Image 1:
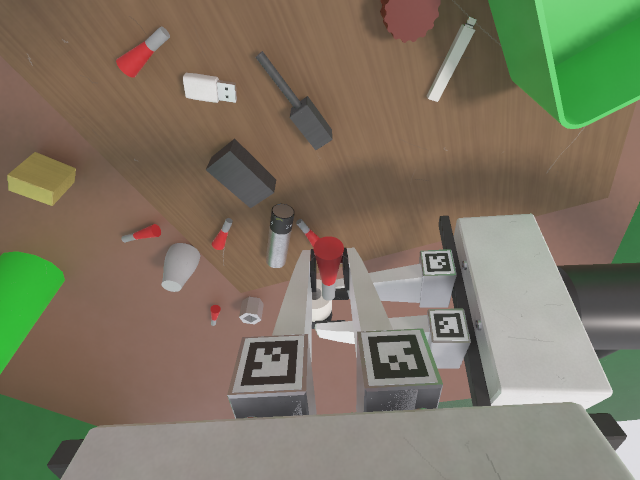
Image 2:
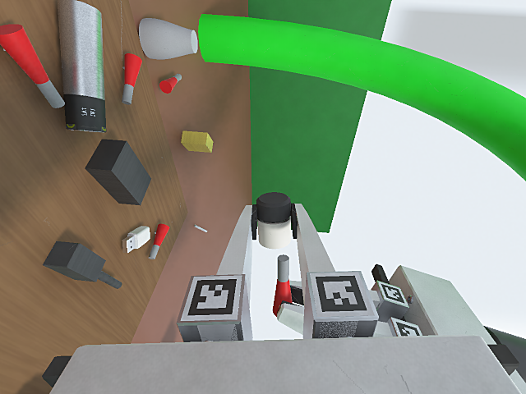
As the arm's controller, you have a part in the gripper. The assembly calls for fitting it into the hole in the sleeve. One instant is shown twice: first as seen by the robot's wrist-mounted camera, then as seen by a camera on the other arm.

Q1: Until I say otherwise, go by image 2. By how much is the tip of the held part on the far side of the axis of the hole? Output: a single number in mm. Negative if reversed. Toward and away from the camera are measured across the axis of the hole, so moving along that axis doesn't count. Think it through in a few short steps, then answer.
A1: Image 2: tip at (283, 257), hole at (274, 239)
Image 1: tip at (328, 295), hole at (314, 293)
Let g be the gap along the axis, d the offset away from image 2's camera, and s the offset to the right in image 2
s ≈ 4.6 mm
In image 2 it looks 10.1 mm out along the axis: 0.85 g - 0.53 d + 0.01 s = 10.1
In image 1 it looks 6.9 mm across the axis (right is positive): -0.99 d - 0.17 s = 6.9
Solving: g = 7.0 mm, d = -7.8 mm
Answer: -7.8

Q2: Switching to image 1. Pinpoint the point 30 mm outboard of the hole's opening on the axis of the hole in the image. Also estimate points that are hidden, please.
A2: (311, 260)

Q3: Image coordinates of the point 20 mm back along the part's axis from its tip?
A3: (328, 272)

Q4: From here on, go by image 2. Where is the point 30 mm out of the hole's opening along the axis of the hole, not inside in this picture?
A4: (276, 281)

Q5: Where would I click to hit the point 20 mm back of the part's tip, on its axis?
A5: (283, 286)

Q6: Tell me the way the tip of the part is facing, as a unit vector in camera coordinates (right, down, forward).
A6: [-0.01, -0.92, -0.39]

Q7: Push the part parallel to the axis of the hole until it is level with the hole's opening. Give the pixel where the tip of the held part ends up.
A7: (283, 247)

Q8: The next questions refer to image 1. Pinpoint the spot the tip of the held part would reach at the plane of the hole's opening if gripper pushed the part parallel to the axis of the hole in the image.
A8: (328, 301)

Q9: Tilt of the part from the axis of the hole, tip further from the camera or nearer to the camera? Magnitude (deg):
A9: 1 deg nearer
